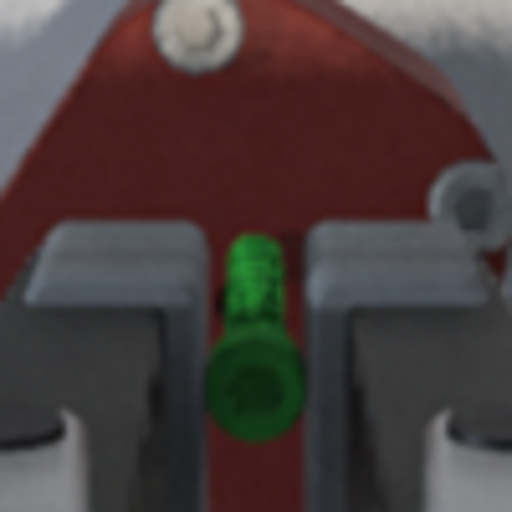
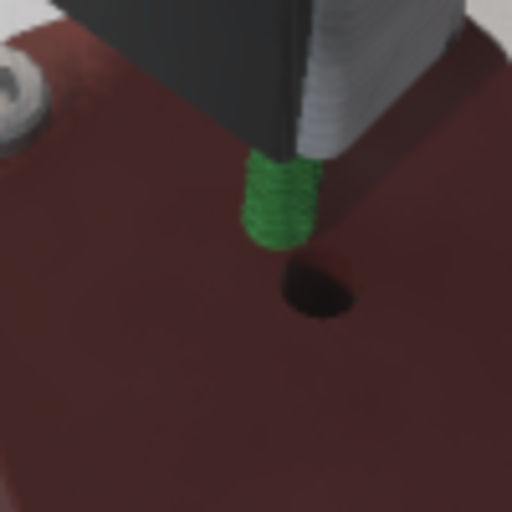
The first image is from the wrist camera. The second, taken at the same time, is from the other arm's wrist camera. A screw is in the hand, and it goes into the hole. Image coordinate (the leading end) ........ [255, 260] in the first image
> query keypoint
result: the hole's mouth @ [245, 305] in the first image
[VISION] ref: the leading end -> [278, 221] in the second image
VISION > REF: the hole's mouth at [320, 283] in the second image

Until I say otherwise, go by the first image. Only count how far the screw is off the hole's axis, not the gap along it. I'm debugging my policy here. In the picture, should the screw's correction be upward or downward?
Downward
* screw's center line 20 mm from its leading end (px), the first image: [255, 331]
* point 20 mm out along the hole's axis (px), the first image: [243, 382]
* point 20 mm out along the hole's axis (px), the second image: [354, 56]
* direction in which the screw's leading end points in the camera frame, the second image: [-0.06, 0.43, 0.90]
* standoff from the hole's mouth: 1 mm
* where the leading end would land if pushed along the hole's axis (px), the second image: [277, 235]
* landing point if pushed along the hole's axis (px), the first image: [255, 255]
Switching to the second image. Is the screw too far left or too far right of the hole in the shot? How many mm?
Left, 3 mm
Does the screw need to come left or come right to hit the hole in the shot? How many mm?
Right, 3 mm
